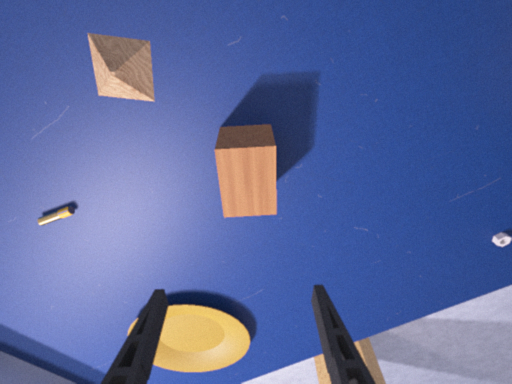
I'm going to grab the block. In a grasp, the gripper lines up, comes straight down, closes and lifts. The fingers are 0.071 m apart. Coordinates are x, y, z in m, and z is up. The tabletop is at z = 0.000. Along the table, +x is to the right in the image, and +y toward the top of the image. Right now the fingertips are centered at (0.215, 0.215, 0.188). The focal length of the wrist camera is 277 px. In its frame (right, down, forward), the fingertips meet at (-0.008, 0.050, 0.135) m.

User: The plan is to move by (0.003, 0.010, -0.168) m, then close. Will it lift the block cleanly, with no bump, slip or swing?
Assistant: Yes
